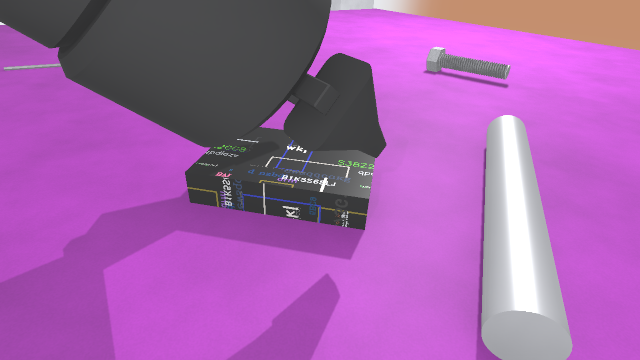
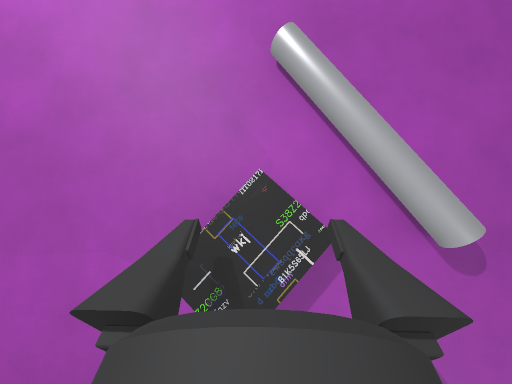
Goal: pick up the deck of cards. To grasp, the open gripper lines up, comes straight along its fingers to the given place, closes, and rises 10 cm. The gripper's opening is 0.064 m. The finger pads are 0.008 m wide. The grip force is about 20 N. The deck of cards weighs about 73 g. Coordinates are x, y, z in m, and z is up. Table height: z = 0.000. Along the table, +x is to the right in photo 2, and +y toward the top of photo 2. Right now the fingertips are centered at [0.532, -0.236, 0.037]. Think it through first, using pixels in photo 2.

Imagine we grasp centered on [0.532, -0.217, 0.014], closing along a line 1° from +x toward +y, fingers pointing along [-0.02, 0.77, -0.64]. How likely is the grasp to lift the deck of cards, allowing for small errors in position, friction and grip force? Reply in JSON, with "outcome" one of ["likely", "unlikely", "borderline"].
Open fingertips: [214, 195] and [316, 192]
Their height above the table: 0.014 m
Way in: clear.
The fingers overlap it by 0.009 m from their tips.
They meet a corner or a slope.
That's too steep for friction to hold.
Answer: {"outcome": "unlikely"}
